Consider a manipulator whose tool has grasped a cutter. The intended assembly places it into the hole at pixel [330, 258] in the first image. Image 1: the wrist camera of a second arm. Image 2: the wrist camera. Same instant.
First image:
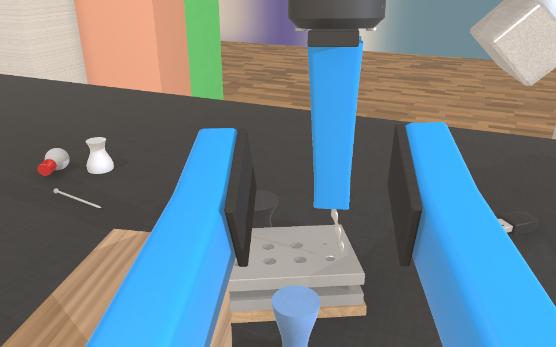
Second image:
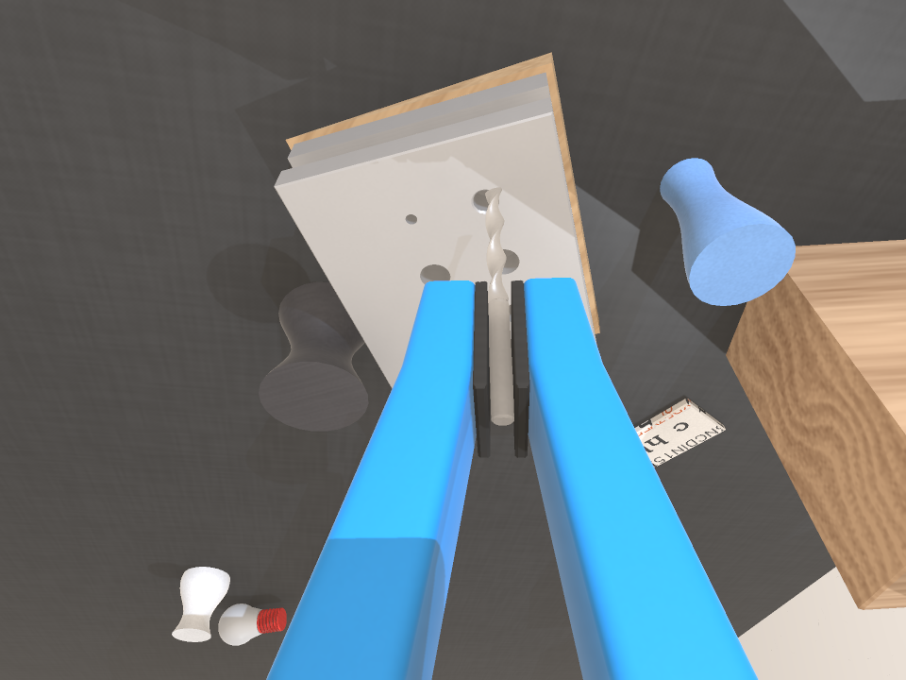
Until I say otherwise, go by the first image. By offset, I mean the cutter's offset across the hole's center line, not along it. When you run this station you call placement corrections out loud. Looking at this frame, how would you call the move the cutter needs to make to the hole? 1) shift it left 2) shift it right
1
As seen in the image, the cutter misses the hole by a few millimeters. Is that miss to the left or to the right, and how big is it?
To the right, 6.3 mm
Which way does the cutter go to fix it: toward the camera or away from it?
Away from the camera, 2.0 mm.
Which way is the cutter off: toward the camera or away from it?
Toward the camera, 2.0 mm.
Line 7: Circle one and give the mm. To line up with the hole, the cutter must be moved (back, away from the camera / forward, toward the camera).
Back, away from the camera, 2.0 mm
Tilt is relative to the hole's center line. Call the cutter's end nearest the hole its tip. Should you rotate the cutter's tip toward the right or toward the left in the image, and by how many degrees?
Toward the left, 12°
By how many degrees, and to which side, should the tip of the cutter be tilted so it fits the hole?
12° to the left
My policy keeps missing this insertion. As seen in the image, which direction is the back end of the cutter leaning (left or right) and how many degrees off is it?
Left, 12 degrees
